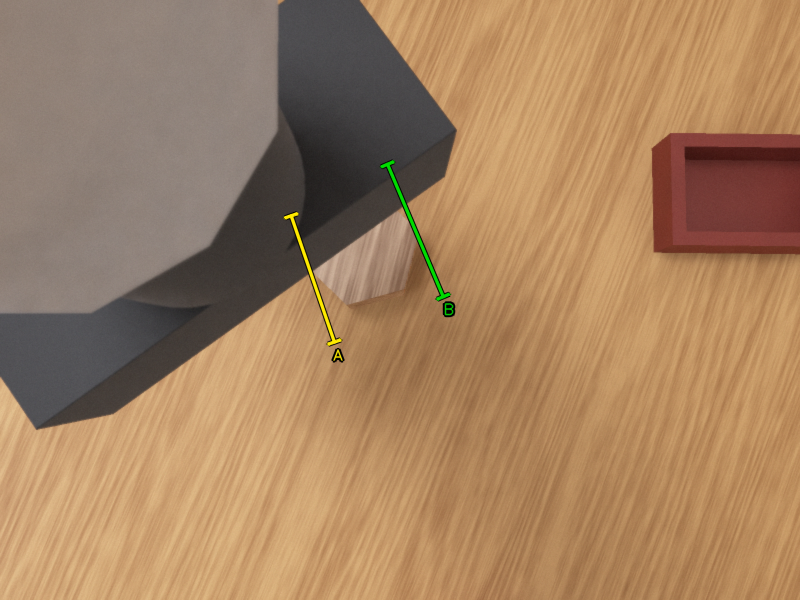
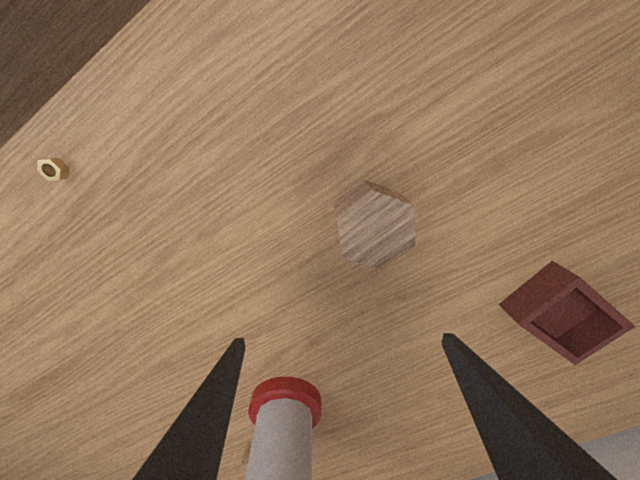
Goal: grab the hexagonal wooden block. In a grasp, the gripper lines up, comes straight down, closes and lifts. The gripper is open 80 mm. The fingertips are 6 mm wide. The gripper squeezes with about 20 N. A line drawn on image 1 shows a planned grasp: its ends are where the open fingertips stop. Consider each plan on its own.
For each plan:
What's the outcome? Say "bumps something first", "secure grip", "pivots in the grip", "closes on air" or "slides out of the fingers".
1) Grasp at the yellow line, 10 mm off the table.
slides out of the fingers
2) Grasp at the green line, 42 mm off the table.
closes on air
